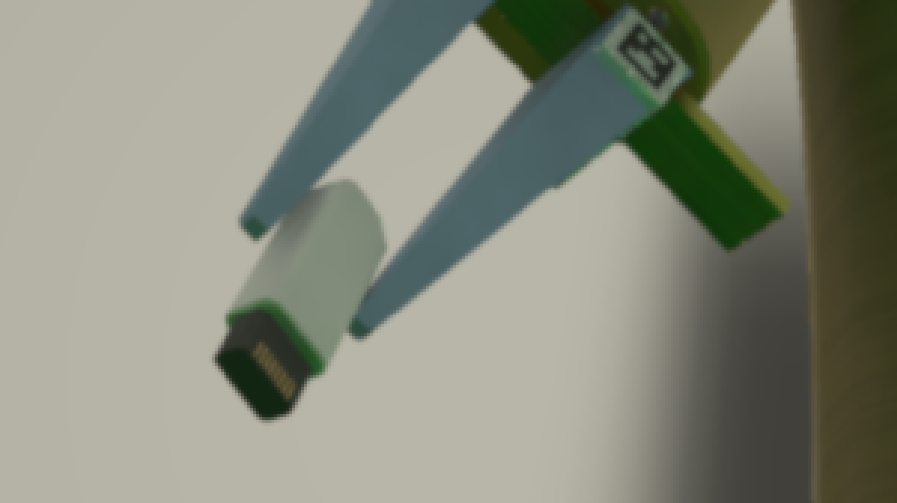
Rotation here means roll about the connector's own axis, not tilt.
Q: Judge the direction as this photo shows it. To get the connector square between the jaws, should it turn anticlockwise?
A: yes

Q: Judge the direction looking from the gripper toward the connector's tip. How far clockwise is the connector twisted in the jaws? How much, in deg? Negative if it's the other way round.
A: -18
